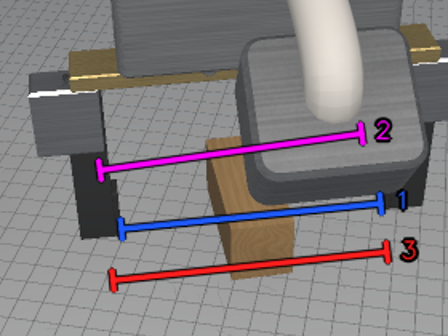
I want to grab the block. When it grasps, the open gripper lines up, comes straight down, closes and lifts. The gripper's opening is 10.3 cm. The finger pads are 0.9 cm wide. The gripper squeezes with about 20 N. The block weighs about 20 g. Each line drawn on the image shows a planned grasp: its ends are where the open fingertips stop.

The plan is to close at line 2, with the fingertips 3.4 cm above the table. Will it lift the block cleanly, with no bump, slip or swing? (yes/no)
no
